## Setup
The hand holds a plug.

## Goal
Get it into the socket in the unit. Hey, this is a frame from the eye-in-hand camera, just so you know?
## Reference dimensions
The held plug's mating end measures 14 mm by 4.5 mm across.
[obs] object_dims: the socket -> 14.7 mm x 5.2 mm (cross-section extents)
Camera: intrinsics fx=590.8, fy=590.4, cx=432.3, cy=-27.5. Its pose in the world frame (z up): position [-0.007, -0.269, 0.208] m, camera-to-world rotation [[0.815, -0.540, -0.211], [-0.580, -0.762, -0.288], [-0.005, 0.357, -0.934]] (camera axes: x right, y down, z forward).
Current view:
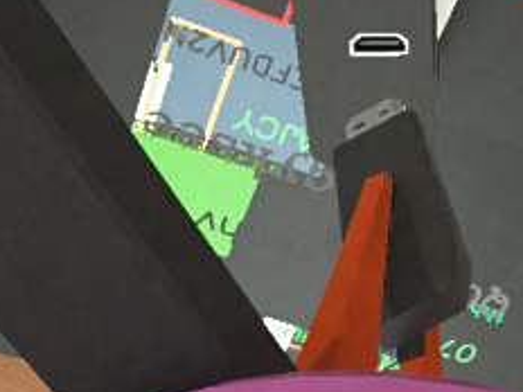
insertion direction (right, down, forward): [0.01, -0.36, 0.93]
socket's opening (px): [379, 44]
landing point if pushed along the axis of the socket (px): [385, 44]
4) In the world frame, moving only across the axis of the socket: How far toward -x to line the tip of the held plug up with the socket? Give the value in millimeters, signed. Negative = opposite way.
1.6
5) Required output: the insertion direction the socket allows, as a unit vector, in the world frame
[0.00, 0.00, -1.00]
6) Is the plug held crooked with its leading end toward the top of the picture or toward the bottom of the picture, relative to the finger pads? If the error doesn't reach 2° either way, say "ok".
up
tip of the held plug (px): [373, 114]
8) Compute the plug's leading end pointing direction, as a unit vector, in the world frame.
[-0.16, 0.17, -0.97]
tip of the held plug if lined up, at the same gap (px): [365, 114]
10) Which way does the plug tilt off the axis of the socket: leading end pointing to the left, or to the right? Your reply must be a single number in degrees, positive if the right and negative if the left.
-13
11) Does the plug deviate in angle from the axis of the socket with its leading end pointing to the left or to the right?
left
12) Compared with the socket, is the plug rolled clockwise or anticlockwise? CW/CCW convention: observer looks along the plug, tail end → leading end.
anticlockwise
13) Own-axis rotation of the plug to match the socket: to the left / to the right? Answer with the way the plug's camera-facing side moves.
right
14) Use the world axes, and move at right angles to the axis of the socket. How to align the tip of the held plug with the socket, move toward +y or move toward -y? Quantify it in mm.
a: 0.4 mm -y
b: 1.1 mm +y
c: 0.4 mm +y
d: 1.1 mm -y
b
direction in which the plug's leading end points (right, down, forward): [-0.22, -0.39, 0.89]
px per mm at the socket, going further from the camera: 3.2
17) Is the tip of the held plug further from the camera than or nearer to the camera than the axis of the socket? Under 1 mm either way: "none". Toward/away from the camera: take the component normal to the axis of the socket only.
none
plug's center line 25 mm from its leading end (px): [391, 194]
